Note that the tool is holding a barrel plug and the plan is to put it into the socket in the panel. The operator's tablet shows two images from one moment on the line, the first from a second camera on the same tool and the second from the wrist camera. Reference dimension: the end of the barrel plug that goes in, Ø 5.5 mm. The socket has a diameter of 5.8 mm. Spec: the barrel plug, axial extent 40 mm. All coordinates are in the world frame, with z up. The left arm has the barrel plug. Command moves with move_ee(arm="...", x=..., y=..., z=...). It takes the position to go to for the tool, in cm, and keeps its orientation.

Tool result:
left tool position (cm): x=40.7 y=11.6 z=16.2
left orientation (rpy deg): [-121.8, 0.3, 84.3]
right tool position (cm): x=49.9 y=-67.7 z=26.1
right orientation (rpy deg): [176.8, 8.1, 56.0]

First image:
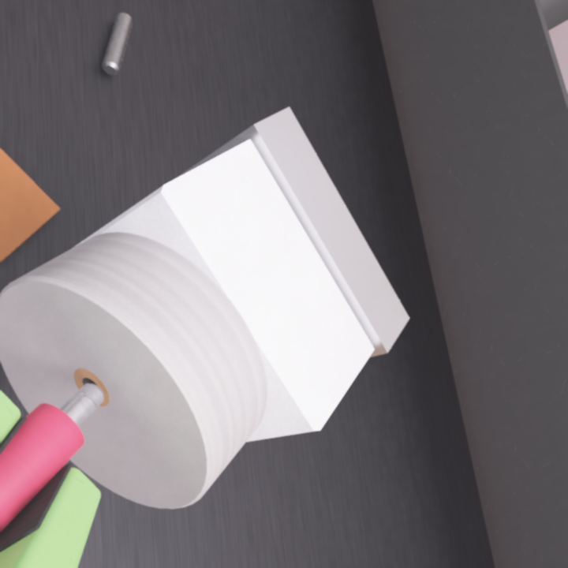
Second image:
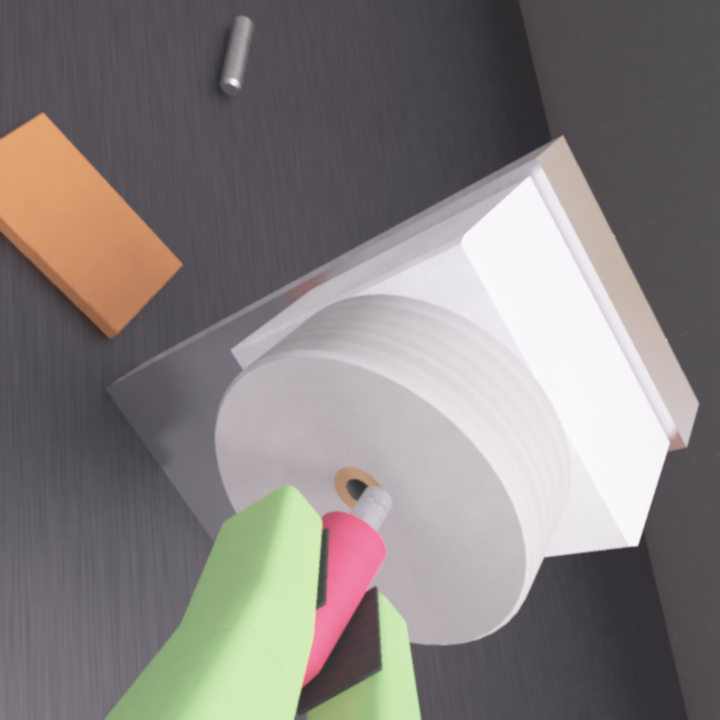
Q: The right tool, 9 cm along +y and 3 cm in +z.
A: move_ee(arm="right", x=49.9, y=-58.7, z=29.1)
